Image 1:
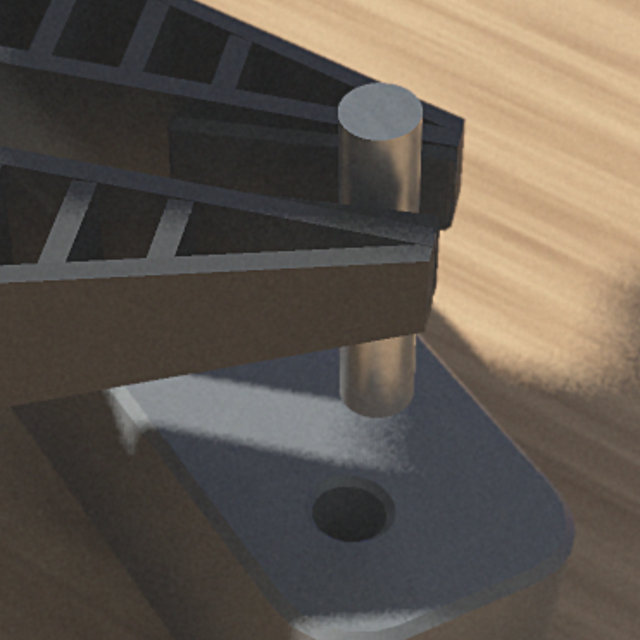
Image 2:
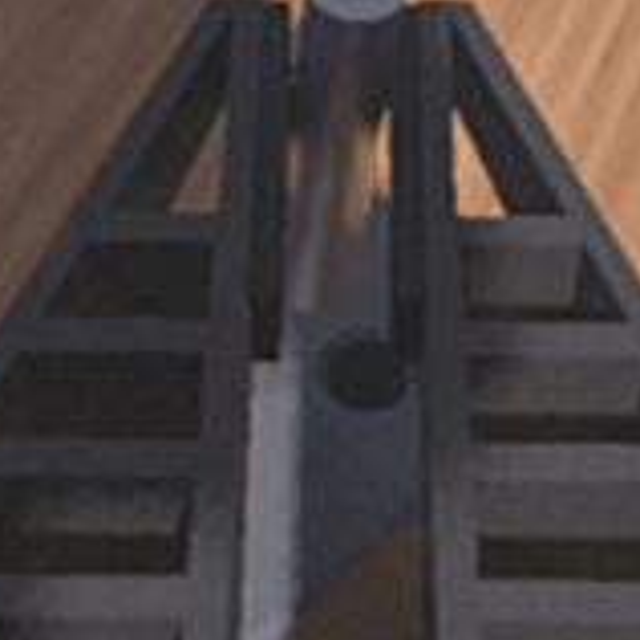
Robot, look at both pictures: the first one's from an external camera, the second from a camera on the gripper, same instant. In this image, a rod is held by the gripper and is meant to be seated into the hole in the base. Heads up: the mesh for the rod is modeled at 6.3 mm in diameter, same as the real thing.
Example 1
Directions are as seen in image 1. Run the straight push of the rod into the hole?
Not yet. Swing the rod's back end 5° to the right and 5° away from the viewer, pivoting on its bottom. Move the rod 0.7 mm to the left and 4.2 mm toward the viewer. Then guide it straight in.
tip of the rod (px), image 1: (376, 389)
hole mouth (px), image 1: (350, 508)
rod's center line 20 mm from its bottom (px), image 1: (378, 225)
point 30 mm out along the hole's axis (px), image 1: (387, 256)
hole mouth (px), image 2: (366, 369)
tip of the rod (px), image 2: (312, 274)
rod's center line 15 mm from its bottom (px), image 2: (331, 151)
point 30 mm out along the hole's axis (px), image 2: (375, 99)
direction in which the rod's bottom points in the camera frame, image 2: [-0.10, 0.70, 0.70]
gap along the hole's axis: 10.9 mm
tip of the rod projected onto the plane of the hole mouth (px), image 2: (312, 364)
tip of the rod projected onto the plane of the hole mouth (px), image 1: (363, 475)
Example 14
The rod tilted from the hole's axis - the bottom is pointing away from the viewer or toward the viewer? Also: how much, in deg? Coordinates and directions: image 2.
away, 5°
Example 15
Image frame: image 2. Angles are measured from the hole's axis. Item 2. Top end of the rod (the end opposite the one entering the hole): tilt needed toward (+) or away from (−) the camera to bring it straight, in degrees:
-5°
